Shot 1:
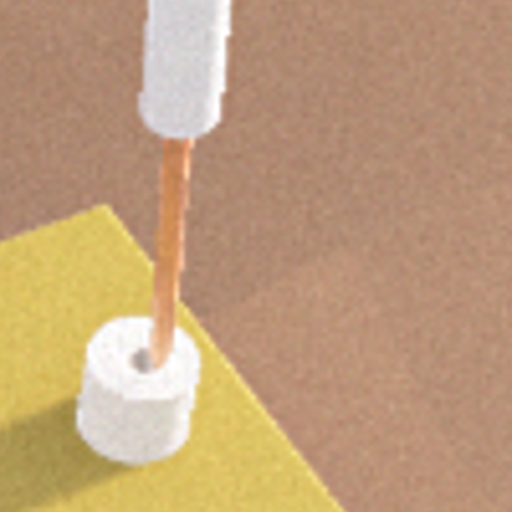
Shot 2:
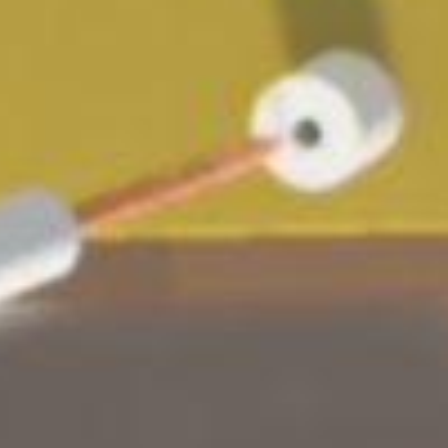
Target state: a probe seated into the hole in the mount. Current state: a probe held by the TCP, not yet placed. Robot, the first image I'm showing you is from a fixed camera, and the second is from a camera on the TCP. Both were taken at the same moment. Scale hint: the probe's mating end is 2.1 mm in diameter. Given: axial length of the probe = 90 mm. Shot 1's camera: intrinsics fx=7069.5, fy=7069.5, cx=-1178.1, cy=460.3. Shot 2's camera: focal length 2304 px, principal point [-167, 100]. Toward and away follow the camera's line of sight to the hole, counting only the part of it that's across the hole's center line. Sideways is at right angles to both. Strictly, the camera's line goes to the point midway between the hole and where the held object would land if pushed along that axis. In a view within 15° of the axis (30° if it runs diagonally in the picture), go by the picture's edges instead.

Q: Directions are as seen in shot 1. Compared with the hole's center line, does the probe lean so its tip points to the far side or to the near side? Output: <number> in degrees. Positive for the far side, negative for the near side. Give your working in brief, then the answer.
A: If it were straight, the probe would be seen about 42° from end-on
It's seen about 37° from end-on
Its back end leans 42 - 37 = 5° to the near side, so its tip points to the far side
Final answer: 5
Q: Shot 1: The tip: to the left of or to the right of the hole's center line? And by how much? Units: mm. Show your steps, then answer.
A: Tip at [159, 371], hole at [143, 358]
Gap along the axis ≈ 0.2 mm
Pushed straight in, it lands at [158, 372]
Its miss has a component of 17.7 px right
Scale that way ≈ 12.33 px/mm
Offset = 17.7 / 12.33 = 1.4 mm
Final answer: right, 1.4 mm
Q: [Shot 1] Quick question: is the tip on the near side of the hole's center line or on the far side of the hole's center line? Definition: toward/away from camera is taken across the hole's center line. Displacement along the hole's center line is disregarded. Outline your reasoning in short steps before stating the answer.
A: Shot 1: tip at [159, 371], hole at [143, 358]
Shot 2: tip at [284, 139], hole at [305, 132]
Let g be the gap along the axis, d the offset away from shot 1's camera, and s the offset to the right in shot 1
s ≈ 1.4 mm
In shot 1 it looks -0.8 mm out along the axis: 0.67 g + 0.74 d = -0.8
In shot 2 it looks 1.6 mm out along the axis: 0.51 g - 0.36 d + 0.78 s = 1.6
Solving: g = 0.1 mm, d = -1.2 mm
Final answer: near side
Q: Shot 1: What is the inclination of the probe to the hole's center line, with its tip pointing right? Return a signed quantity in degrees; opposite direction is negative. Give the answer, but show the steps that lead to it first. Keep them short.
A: Tip at [159, 371]
30 mm back along its center line: [177, 143]
If it were straight, that would be at [204, 121]
The difference has a component of 22.6 px left
At about 12.86 px/mm, that's 22.6 / 12.86 = 1.8 mm
Its back end leans asin(1.8 / 30) = 3° that way, so its tip points right
Final answer: 3
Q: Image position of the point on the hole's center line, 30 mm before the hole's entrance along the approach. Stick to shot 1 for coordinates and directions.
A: [188, 108]
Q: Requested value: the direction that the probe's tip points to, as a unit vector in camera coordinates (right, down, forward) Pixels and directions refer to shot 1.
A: [0.10, 0.59, 0.80]
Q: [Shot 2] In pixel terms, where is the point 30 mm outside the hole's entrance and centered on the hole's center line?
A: [117, 254]
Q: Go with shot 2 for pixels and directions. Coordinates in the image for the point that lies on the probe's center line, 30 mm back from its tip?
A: [75, 218]
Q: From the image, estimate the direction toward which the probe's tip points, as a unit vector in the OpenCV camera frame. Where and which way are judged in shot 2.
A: [0.63, -0.17, 0.75]
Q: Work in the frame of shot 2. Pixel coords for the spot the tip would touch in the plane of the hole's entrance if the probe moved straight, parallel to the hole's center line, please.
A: [285, 138]
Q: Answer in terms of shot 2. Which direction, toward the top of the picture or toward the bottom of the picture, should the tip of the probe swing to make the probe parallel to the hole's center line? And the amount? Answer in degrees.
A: up, 6°
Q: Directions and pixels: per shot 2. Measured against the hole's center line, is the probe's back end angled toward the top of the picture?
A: yes
